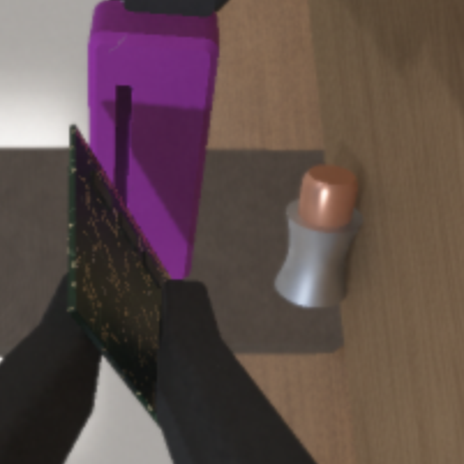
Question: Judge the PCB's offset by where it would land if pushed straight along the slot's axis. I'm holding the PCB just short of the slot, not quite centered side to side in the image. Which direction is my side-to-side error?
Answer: Rightward.
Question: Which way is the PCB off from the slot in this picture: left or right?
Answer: right
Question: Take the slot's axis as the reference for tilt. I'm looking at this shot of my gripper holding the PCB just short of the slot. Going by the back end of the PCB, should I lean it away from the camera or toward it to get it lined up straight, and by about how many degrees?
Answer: Away from the camera, 5.0°
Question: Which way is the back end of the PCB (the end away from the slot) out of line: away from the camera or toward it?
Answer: Toward it
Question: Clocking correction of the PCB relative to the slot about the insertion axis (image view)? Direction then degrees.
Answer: CW 27.8 deg
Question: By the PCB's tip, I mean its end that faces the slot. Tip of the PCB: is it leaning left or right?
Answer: Left.
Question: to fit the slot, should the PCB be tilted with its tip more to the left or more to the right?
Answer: right
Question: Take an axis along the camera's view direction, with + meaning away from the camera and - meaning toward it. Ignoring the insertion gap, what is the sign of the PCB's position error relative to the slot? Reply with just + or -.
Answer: -
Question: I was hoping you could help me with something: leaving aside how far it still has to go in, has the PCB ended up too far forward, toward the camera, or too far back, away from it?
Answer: forward
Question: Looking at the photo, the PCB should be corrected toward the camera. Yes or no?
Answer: No
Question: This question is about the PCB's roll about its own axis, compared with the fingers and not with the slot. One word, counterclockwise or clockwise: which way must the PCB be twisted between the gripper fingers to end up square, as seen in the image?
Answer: clockwise
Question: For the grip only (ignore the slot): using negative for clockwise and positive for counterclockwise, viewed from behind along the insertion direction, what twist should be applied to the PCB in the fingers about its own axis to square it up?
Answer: -28.0°
